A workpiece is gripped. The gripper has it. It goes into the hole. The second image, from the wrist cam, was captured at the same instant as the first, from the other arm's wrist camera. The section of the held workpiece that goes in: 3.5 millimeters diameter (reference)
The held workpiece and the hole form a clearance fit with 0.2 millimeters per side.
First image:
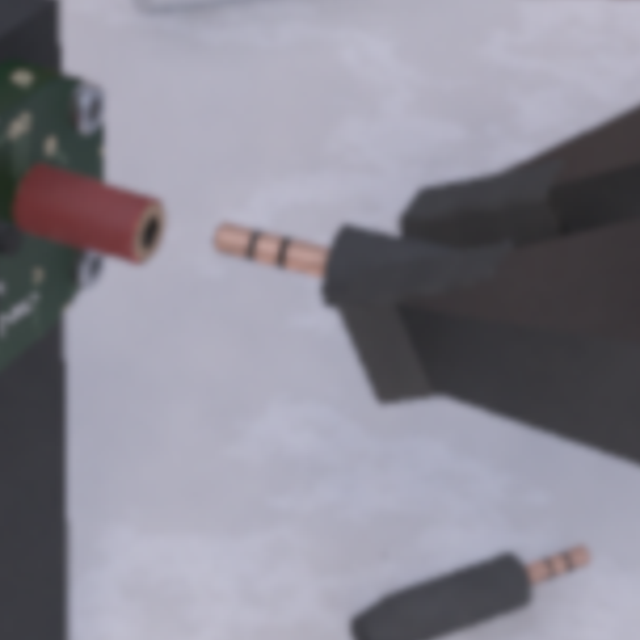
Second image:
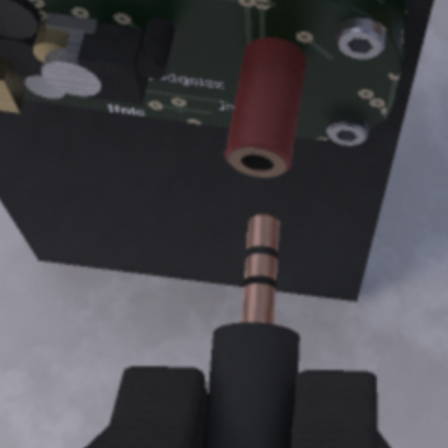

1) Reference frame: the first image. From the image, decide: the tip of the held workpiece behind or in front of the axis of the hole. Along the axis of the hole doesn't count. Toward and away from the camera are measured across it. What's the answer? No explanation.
behind

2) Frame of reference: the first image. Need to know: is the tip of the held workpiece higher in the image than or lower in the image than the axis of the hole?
higher

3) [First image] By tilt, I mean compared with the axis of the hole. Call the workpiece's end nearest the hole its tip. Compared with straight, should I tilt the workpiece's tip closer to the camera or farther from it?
Farther from the camera.

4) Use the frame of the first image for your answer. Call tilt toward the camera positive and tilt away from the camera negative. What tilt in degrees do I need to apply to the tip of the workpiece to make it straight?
-4°

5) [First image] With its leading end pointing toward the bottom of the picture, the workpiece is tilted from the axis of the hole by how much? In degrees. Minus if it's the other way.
3

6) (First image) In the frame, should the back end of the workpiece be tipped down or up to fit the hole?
down
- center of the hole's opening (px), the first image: (150, 232)
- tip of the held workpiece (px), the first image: (217, 236)
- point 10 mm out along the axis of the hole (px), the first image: (230, 256)
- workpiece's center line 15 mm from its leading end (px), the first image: (345, 267)
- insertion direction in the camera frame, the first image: [-0.89, -0.29, 0.36]
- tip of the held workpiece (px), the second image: (264, 217)
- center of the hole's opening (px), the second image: (257, 162)
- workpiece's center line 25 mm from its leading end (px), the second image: (250, 438)
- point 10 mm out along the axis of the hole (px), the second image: (244, 239)
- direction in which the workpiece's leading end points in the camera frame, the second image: [0.01, -0.92, 0.39]
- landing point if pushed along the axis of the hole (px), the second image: (273, 161)
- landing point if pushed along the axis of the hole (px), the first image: (159, 219)
